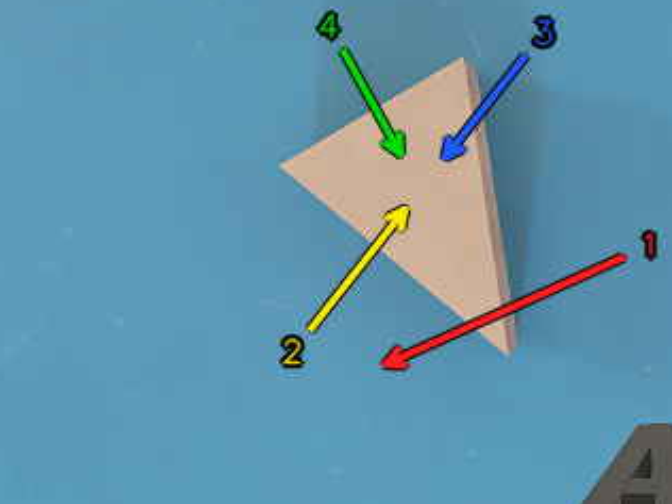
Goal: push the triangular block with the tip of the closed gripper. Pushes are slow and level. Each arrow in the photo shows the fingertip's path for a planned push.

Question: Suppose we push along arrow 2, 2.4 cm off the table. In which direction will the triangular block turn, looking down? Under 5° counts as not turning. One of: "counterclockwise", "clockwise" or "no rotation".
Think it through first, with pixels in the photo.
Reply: The push goes from [311, 328] to [404, 209].
In the photo, it goes mostly up.
The center of mass is at [425, 191]. Projected to the push's height, it's at [421, 190].
The push's line passes through the center of mass.
Pushing up, through the center of mass, slides it with almost no turn.
Answer: no rotation
